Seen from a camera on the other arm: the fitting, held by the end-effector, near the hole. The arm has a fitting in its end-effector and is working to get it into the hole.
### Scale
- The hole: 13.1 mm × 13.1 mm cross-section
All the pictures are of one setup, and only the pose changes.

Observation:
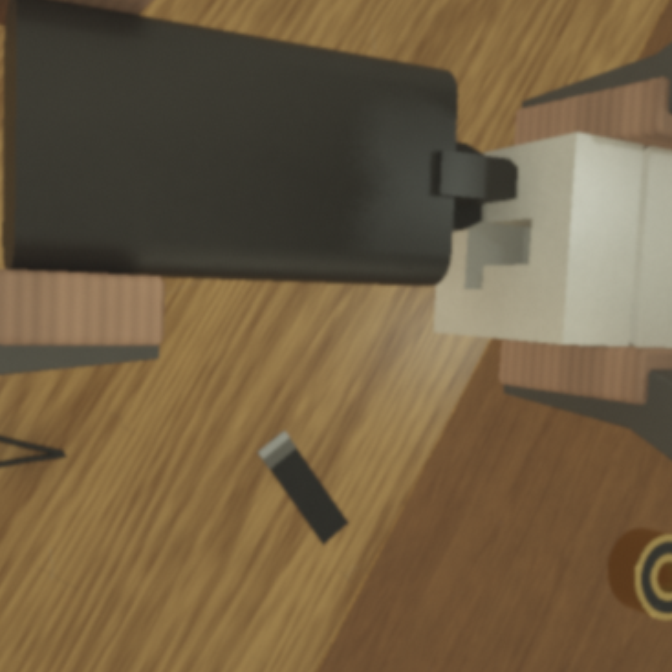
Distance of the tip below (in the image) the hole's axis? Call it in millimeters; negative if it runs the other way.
-7.9
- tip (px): (493, 186)

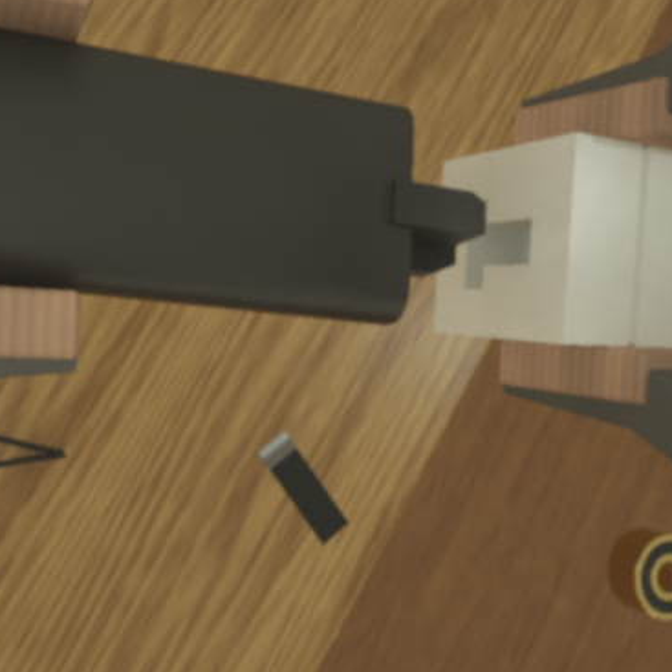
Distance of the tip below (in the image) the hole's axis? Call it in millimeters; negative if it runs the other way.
-1.8
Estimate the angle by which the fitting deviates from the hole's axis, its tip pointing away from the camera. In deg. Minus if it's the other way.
-8
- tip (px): (465, 227)

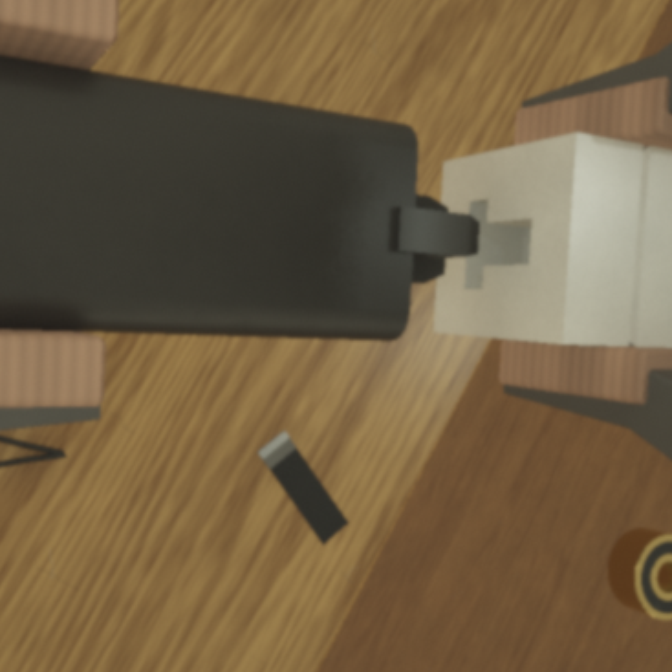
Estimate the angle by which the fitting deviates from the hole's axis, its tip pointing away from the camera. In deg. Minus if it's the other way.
0
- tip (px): (456, 240)

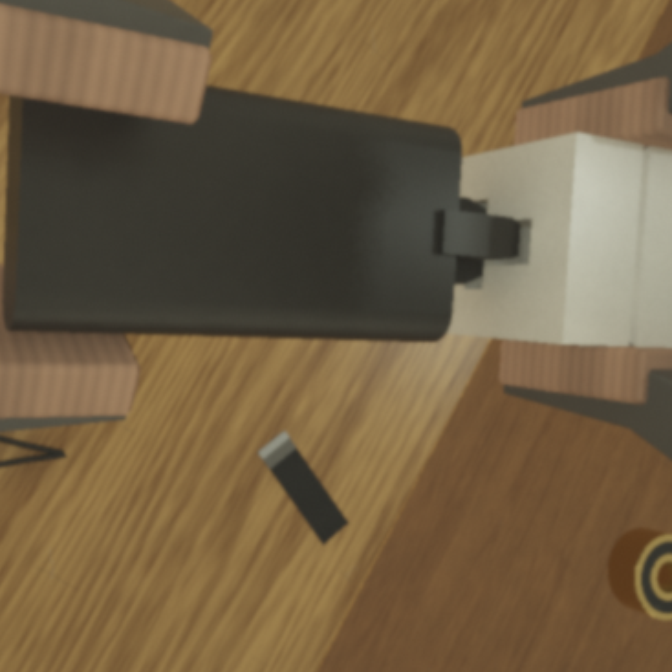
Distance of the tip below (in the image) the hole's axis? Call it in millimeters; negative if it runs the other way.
-0.2
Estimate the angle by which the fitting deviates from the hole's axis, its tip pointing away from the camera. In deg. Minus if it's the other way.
0
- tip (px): (495, 242)

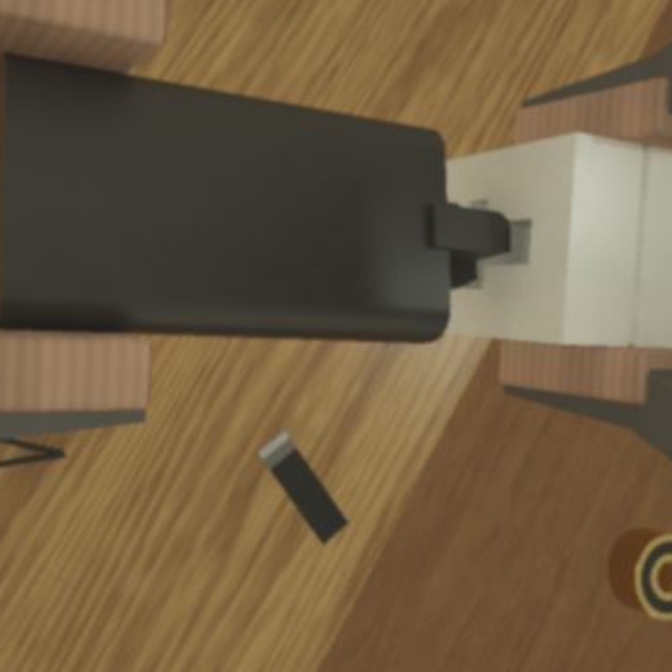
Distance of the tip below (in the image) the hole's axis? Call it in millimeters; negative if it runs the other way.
+0.1
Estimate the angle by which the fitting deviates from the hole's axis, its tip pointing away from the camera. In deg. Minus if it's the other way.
+1
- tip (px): (486, 243)

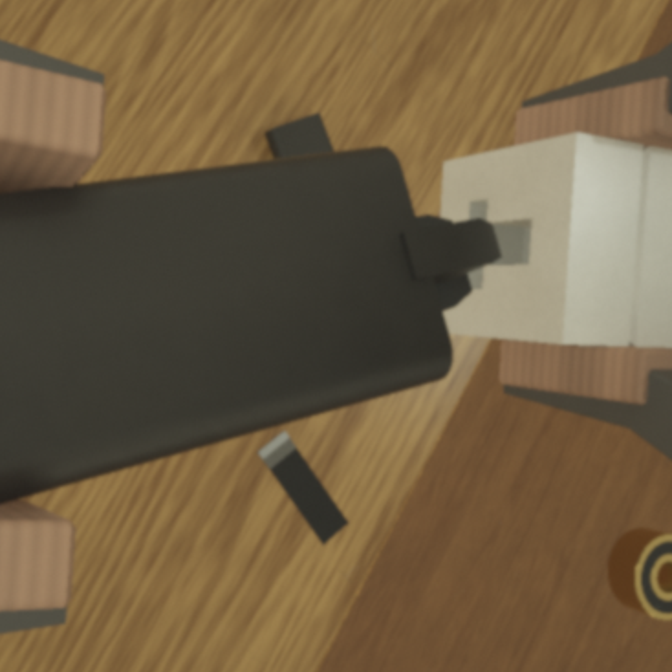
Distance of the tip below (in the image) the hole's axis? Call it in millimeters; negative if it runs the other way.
+1.3
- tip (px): (472, 250)

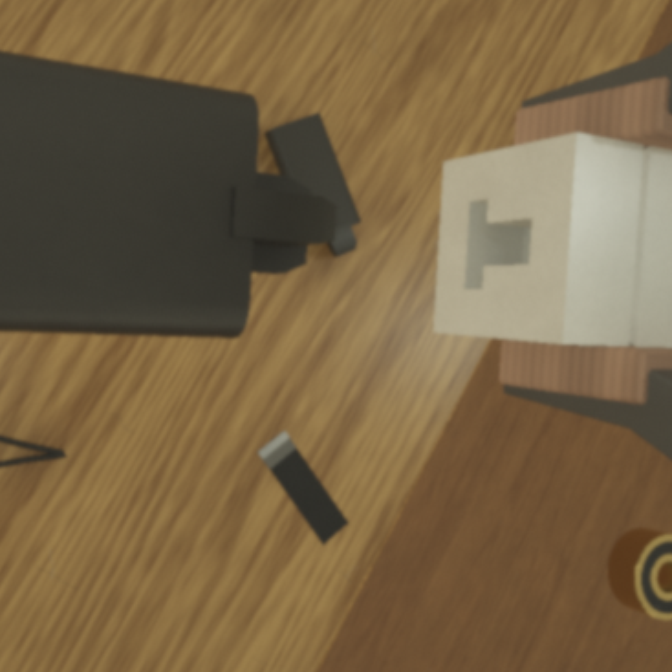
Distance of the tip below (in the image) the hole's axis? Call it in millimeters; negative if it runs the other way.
0.0
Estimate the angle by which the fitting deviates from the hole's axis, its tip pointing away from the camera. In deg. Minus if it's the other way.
0
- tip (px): (316, 225)

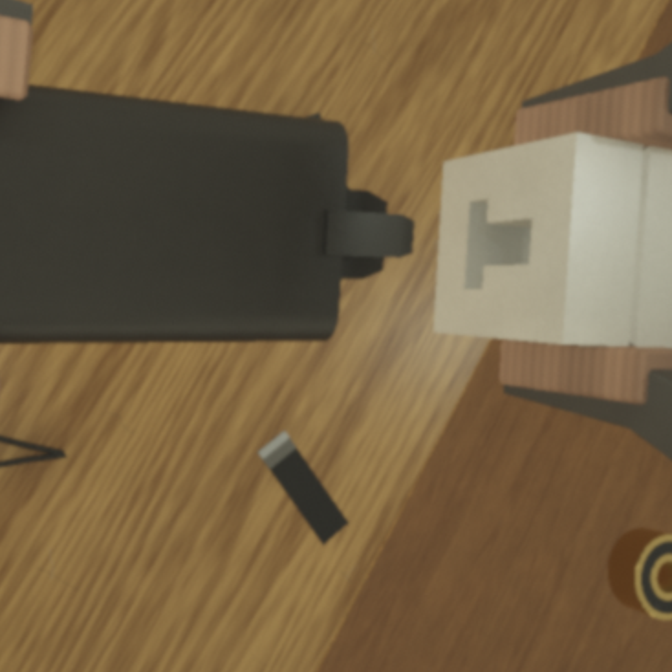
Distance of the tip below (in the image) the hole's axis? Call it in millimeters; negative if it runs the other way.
+0.4
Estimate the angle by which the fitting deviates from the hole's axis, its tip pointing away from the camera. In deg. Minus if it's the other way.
-1
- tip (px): (394, 236)
